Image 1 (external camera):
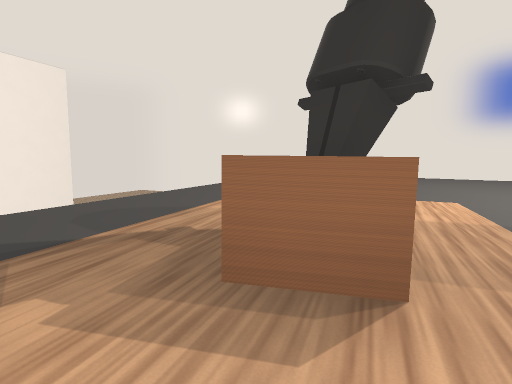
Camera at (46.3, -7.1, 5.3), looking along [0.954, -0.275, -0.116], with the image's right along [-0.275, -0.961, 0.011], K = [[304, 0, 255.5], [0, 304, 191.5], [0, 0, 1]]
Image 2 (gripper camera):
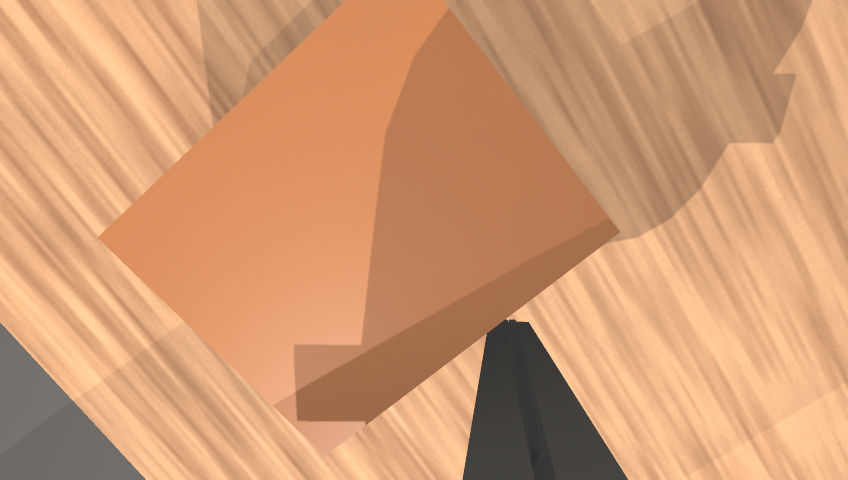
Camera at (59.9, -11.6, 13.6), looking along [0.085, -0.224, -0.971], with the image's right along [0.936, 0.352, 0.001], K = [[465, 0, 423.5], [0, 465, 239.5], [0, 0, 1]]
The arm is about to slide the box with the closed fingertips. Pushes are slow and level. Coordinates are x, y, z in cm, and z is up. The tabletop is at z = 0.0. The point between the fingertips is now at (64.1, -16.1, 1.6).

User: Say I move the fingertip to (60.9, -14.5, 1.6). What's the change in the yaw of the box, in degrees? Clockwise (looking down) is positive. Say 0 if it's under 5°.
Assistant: 0
